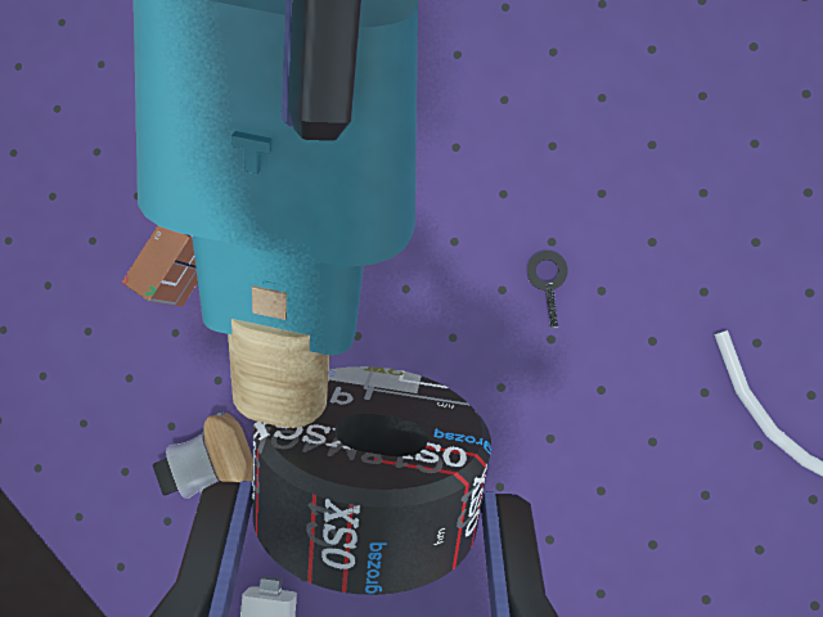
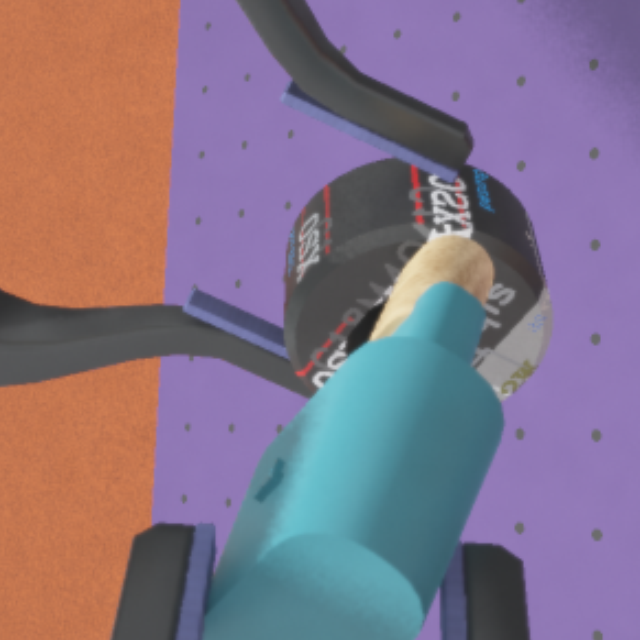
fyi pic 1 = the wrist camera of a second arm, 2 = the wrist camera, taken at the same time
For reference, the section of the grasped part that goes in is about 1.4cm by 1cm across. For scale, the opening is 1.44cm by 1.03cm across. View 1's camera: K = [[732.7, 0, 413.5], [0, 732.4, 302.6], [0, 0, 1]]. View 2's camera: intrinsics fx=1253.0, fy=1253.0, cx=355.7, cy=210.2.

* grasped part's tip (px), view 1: (280, 399)
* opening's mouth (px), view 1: (381, 434)
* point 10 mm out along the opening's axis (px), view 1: (387, 377)
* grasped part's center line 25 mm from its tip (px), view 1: (279, 272)
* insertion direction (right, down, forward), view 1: [-0.10, 0.91, 0.40]
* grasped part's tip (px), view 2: (446, 276)
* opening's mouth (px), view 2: (390, 336)
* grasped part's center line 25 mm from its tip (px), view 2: (399, 392)
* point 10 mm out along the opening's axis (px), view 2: (394, 387)
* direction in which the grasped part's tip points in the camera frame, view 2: [0.27, -0.47, 0.84]
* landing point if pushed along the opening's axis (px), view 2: (443, 254)
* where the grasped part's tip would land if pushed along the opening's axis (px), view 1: (279, 425)
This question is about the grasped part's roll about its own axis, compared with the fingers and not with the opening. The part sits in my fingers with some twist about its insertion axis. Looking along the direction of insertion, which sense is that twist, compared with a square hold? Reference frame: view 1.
Clockwise
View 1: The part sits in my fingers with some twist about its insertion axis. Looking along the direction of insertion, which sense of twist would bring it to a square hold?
Counterclockwise
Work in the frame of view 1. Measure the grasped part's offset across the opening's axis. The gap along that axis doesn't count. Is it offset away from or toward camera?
Away
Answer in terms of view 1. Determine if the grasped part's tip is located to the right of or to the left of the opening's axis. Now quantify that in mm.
left, 16 mm
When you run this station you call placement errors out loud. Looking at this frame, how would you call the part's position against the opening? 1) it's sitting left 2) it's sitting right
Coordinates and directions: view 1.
1
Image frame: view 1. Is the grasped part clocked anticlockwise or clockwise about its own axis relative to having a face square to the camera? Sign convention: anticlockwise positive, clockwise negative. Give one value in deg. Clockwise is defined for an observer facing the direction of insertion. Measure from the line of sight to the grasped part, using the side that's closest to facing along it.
-18
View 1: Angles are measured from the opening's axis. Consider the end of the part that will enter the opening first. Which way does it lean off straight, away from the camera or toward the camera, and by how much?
Away from the camera, 19°
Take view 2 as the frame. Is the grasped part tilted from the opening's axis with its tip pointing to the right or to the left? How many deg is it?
right, 16°
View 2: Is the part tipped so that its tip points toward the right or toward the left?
Its tip points toward the right.
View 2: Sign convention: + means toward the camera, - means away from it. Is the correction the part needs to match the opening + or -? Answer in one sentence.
The correction is -.
